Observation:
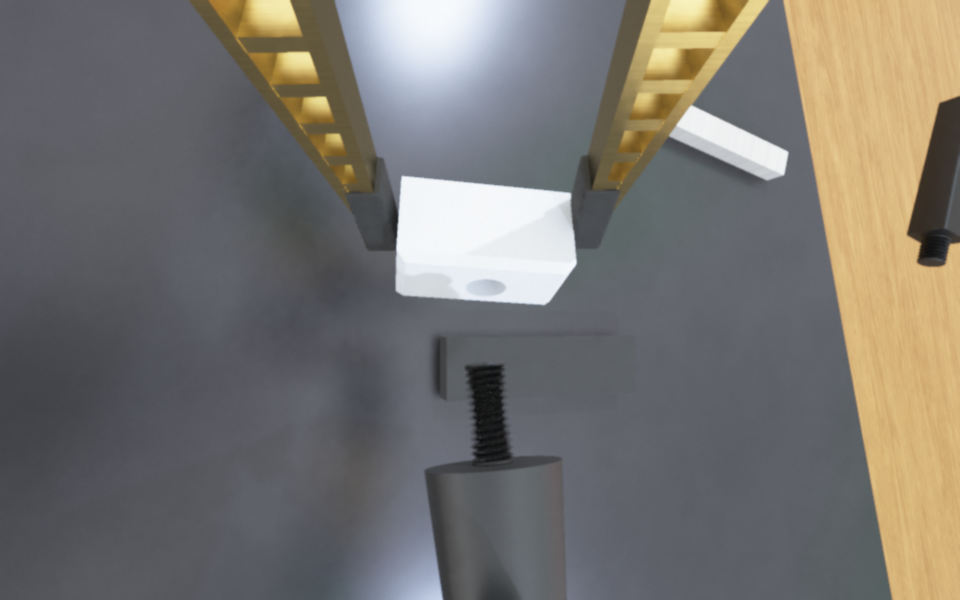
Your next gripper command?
Swing the grasped workpiece's tail end 5° left and 11° to the near side, pivoting on its tip. Shift the grasped workpiece 12.6 mm to the far side. Then guide it straight in.
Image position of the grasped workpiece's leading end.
(484, 363)
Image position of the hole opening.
(485, 288)
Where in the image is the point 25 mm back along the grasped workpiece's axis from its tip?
(494, 474)
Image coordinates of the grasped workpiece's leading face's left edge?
(464, 365)
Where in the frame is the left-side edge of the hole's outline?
(465, 288)
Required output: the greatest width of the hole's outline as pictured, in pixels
41
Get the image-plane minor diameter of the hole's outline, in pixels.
17
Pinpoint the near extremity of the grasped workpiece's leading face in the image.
(484, 361)
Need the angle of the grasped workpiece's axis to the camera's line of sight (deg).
84
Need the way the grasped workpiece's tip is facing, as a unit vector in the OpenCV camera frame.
[-0.09, -0.98, 0.20]
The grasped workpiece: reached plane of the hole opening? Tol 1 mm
No
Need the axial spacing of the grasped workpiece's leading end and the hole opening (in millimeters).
25.5
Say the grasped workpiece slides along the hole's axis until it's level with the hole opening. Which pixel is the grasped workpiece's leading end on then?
(484, 267)
